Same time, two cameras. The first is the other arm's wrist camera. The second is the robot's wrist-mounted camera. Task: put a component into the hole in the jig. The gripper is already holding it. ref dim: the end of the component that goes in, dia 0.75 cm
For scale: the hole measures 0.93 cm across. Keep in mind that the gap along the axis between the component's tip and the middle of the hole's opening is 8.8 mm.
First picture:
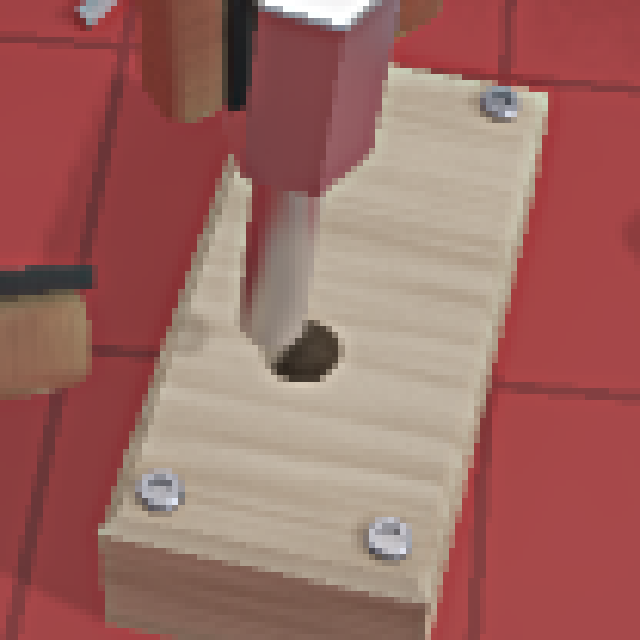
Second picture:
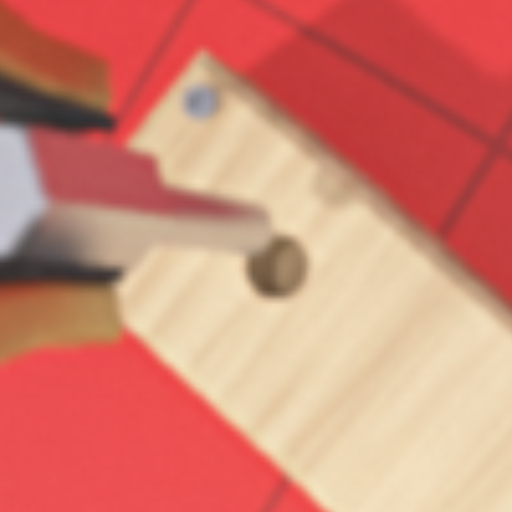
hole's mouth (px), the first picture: (301,350)
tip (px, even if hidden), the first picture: (270,323)
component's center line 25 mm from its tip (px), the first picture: (287,194)
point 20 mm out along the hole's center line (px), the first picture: (305,237)
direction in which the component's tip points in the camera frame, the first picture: [-0.08, 0.50, 0.86]
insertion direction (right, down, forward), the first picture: [-0.02, 0.60, 0.80]
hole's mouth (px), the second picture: (276,266)
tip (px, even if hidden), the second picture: (249,228)
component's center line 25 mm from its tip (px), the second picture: (159,214)
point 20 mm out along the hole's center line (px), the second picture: (231,259)
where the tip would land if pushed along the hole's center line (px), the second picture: (268,232)
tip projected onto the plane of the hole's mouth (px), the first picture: (269,371)
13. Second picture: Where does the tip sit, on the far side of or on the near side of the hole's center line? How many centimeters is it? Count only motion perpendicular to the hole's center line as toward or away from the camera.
0.2 cm to the far side
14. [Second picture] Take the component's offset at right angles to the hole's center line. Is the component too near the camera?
No
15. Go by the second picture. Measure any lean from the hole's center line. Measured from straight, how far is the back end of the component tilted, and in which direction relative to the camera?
7°, away from the camera
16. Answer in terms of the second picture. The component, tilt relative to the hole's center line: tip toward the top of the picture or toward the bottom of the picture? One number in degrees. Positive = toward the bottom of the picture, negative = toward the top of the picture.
-1
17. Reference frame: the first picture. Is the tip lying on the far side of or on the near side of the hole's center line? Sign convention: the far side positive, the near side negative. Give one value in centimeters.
-0.3
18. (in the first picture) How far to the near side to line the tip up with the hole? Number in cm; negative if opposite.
-0.3
